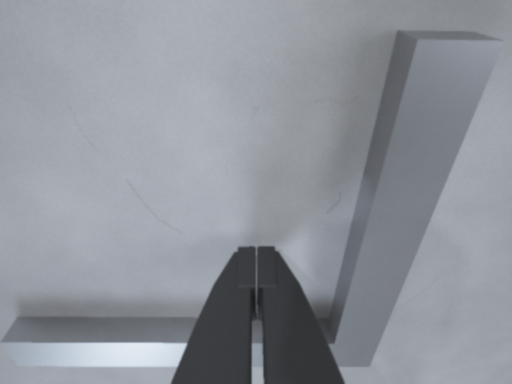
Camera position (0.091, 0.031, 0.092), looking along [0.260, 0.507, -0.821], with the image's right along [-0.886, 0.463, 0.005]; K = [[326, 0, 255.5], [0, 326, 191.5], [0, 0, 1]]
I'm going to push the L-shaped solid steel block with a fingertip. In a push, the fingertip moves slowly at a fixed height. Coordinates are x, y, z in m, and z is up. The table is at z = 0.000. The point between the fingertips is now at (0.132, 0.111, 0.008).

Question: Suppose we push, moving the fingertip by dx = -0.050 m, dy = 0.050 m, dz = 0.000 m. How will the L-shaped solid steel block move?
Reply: It slides, and turns clockwise by about 10° (seen from above).
